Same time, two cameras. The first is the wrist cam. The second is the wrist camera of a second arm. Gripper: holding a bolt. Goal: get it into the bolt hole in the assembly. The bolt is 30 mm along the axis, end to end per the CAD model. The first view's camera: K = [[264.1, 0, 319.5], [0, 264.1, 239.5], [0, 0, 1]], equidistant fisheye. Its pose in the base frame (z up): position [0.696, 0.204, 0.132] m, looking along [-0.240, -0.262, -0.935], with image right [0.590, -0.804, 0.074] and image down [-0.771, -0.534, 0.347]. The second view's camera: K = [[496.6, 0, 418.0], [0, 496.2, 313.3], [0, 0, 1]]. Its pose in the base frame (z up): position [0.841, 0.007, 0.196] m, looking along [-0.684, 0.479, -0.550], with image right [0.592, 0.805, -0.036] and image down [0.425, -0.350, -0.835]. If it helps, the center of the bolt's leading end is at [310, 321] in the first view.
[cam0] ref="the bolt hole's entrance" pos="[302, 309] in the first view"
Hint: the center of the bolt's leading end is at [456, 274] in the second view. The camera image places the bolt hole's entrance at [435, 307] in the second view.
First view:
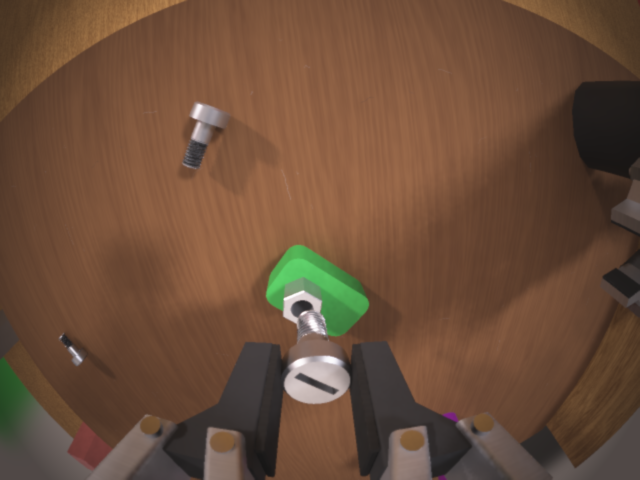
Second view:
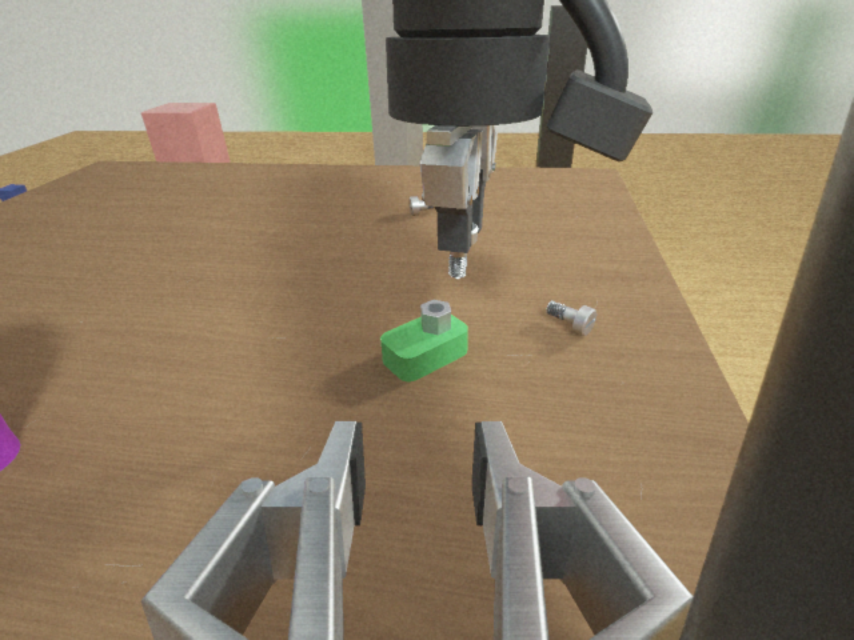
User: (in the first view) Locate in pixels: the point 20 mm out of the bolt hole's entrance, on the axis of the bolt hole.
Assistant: [303, 338]

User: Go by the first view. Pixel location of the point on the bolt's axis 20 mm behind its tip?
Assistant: [314, 359]

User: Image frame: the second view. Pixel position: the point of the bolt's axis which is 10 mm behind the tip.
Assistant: [458, 258]

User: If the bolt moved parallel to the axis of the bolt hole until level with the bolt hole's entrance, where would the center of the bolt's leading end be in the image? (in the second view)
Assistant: [456, 313]

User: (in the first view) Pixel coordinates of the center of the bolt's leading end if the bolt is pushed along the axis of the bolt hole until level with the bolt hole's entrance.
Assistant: [308, 283]

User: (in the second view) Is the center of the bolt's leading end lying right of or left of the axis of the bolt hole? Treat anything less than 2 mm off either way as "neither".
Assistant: right

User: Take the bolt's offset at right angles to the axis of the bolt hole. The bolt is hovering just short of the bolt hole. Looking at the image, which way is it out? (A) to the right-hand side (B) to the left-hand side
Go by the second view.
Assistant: A

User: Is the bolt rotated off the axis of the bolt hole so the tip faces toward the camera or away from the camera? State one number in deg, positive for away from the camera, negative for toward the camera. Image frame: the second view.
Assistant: 1

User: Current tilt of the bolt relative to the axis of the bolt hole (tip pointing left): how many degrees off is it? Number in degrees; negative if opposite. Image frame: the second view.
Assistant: 3

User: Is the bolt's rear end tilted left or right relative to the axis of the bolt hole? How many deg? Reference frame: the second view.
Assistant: right, 3°

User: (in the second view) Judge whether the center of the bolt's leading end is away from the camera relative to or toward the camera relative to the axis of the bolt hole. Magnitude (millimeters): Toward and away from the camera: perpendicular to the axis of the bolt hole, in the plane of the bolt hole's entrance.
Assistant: toward, 7 mm

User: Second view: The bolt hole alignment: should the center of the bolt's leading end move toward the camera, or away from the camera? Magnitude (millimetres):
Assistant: away, 7 mm

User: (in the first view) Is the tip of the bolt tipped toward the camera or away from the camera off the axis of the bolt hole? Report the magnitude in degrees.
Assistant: away, 3°

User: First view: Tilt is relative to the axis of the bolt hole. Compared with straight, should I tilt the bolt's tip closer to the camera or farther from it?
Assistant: Closer to the camera.
